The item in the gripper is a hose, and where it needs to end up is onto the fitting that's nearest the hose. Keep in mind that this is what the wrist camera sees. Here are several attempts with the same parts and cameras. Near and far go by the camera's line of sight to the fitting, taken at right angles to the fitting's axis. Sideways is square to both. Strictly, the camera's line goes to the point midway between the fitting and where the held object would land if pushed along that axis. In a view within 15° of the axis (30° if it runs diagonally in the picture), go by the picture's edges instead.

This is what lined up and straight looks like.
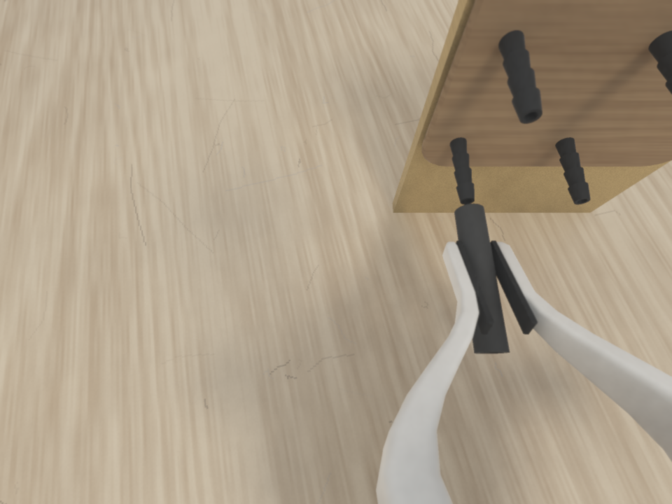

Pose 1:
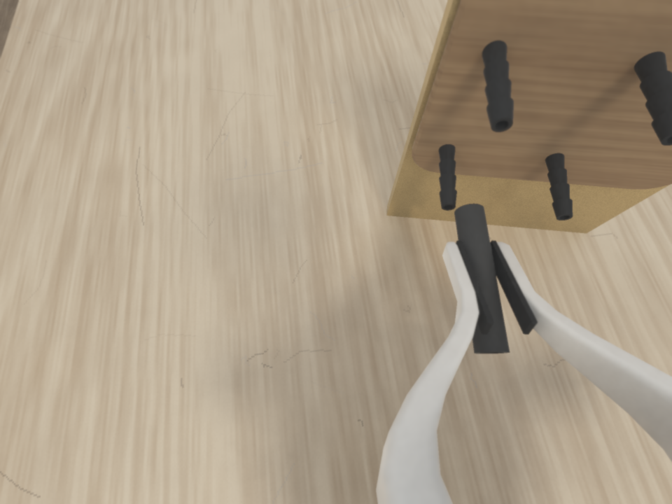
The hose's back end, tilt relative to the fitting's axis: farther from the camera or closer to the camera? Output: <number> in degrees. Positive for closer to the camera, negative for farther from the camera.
-2.4
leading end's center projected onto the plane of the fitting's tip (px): [468, 206]
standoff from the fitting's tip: 0.0010 m
